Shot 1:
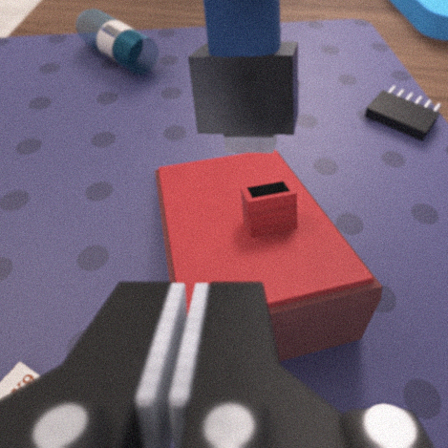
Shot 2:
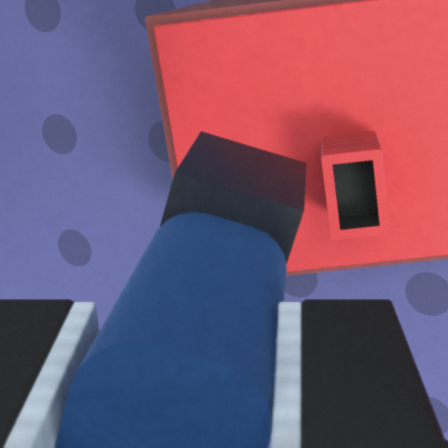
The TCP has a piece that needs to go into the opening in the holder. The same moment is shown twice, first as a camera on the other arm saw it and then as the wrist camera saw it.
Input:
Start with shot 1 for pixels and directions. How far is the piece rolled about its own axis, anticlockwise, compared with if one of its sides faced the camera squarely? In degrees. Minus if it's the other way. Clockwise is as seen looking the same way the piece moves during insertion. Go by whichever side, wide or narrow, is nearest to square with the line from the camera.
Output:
-11.0

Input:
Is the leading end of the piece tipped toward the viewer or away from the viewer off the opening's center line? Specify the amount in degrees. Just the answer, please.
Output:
0.0 degrees

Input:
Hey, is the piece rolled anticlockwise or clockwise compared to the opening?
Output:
clockwise

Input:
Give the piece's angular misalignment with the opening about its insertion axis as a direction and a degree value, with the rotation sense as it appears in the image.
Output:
clockwise 24.1 deg

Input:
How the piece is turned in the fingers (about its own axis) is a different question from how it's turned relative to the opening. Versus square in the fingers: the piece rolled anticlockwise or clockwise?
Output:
clockwise

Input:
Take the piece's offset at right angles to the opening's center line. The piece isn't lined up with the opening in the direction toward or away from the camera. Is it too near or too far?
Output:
Too near

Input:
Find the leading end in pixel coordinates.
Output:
(251, 147)

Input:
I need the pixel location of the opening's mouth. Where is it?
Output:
(268, 189)

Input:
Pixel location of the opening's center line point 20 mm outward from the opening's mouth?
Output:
(265, 131)

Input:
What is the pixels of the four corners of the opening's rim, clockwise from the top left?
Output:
(246, 187), (283, 180), (290, 191), (252, 198)

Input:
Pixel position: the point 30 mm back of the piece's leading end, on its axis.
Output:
(244, 24)

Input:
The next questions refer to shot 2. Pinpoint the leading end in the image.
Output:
(235, 206)

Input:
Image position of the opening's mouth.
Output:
(356, 195)

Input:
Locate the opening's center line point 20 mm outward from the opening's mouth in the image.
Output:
(363, 239)

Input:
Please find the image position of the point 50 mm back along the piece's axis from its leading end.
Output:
(166, 428)

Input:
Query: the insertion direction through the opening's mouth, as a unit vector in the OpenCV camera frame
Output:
[0.02, -0.23, 0.97]

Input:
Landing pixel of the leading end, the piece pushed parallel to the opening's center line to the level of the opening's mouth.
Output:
(250, 160)

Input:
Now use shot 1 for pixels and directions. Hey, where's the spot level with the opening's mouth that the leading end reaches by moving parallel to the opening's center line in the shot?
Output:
(256, 224)
